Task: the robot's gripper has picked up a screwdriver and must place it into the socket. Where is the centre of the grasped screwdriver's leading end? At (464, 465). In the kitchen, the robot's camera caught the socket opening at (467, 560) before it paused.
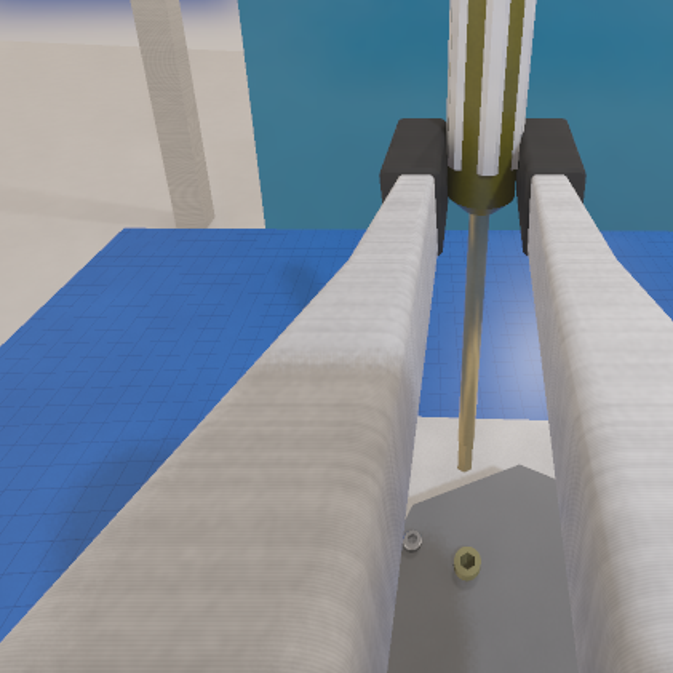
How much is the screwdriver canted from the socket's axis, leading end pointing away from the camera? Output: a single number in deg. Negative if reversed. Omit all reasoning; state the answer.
0
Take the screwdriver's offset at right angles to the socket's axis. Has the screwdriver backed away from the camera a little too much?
Yes
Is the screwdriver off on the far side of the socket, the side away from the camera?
Yes
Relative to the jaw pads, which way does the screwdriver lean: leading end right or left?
left
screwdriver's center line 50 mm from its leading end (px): (473, 309)
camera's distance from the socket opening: 17.8 cm
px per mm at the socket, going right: 3.6
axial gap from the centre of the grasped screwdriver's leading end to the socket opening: 34.2 mm
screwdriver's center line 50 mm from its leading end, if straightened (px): (476, 309)
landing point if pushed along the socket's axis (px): (458, 547)
